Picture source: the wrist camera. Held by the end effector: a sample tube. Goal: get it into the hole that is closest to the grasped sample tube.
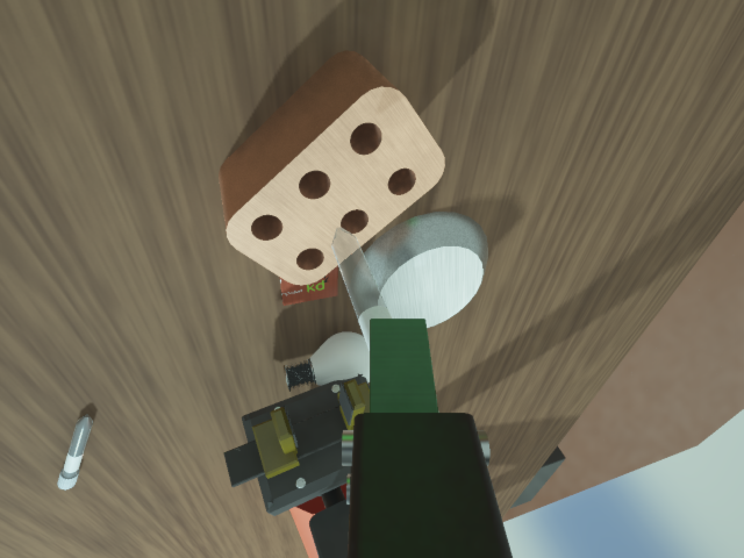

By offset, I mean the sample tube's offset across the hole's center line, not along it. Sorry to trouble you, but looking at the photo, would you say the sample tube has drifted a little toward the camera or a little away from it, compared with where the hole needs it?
away

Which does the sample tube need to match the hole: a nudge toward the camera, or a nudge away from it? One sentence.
It needs a nudge toward the camera.

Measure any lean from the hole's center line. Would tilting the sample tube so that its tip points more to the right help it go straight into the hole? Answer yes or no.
no

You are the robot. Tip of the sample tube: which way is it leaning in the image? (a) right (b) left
a

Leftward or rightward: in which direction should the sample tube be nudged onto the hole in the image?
Leftward
